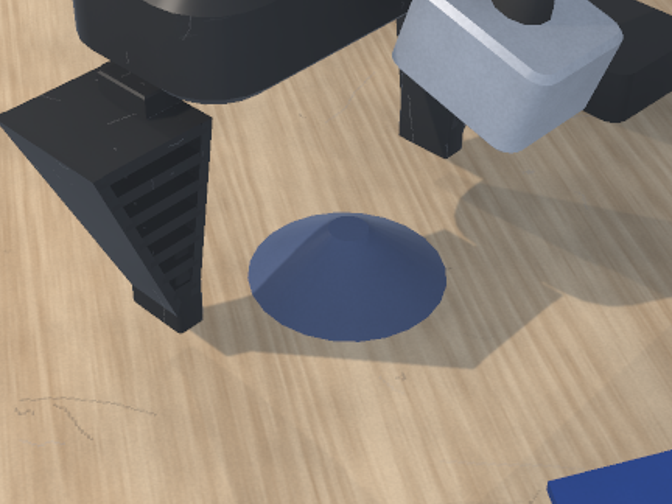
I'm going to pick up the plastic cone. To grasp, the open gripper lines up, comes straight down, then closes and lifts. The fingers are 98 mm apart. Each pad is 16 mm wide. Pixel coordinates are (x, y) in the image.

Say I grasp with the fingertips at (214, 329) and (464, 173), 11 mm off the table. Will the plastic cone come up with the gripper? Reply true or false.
false
